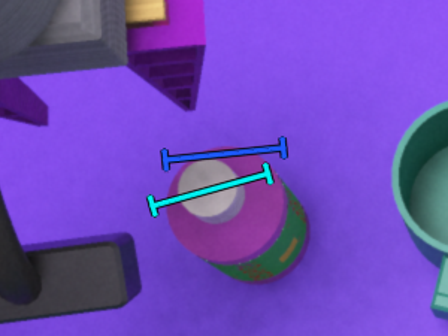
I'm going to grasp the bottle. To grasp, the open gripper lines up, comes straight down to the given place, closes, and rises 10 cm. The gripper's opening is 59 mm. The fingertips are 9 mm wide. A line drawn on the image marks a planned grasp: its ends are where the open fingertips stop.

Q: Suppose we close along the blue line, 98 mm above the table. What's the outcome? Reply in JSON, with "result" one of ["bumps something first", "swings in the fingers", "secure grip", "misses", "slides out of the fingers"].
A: {"result": "slides out of the fingers"}
